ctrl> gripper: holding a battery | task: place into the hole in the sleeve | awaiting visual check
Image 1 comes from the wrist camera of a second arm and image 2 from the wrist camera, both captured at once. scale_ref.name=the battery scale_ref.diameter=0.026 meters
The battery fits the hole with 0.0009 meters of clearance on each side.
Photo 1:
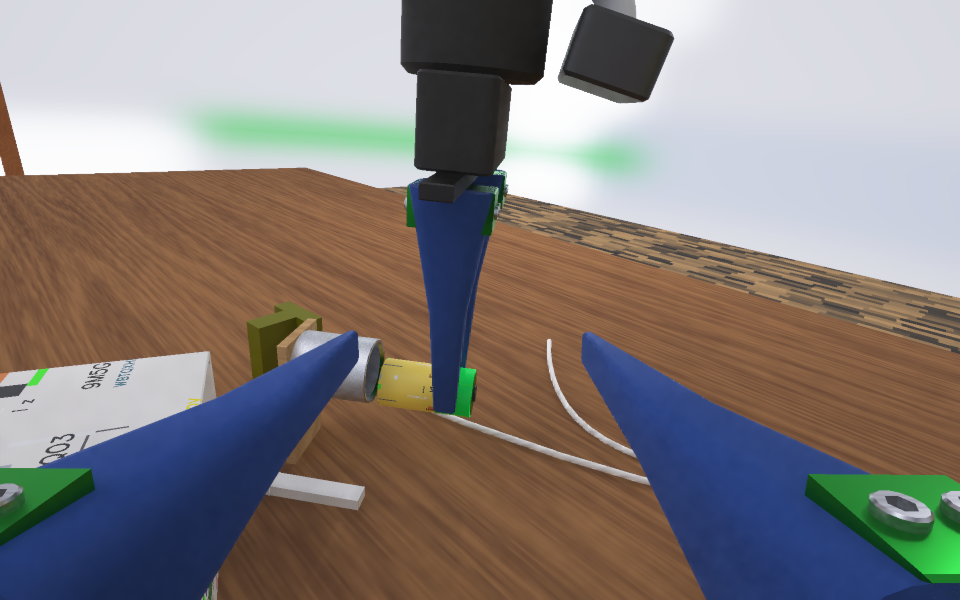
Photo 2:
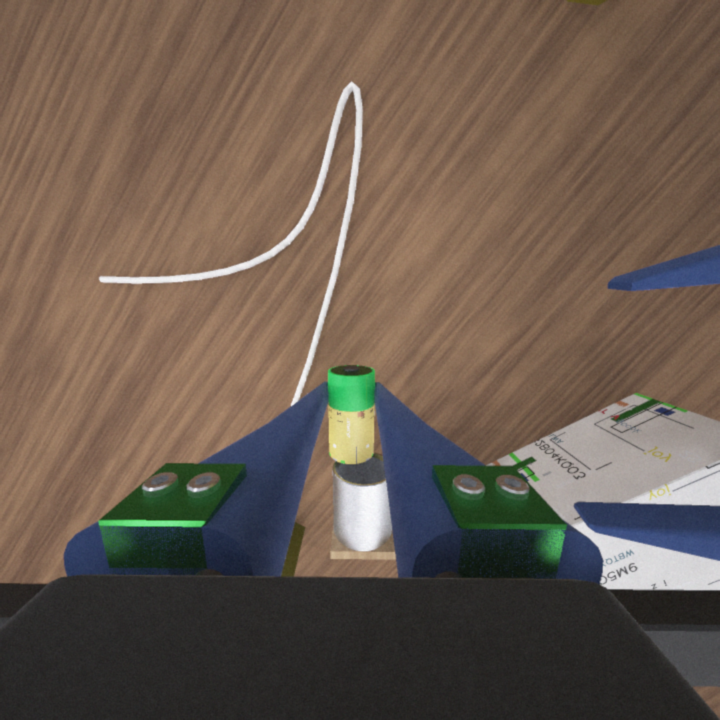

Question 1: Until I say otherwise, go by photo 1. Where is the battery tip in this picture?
(384, 381)
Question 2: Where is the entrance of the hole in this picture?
(375, 370)
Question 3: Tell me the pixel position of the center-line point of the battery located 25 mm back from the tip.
(428, 387)
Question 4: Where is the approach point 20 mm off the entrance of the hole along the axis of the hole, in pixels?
(411, 375)
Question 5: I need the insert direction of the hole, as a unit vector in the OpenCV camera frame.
[-0.99, -0.12, 0.08]
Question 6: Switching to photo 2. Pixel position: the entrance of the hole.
(363, 466)
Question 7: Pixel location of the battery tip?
(351, 452)
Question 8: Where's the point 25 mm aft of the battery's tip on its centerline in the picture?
(351, 412)
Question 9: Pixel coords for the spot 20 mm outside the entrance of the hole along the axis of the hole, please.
(363, 433)
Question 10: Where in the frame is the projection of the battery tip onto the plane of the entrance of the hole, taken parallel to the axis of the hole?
(351, 456)
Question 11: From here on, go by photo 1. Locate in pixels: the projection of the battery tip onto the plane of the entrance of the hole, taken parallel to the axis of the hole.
(378, 380)
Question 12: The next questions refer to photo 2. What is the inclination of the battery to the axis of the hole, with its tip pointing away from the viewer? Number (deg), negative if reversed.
0
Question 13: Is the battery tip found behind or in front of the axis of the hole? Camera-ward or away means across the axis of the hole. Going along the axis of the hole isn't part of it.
behind
